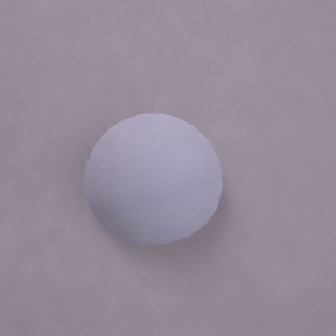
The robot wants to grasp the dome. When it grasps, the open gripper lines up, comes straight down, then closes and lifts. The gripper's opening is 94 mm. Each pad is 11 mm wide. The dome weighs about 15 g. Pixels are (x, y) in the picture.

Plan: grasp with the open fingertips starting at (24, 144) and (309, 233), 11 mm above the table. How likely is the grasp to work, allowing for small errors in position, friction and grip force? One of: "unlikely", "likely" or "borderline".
borderline
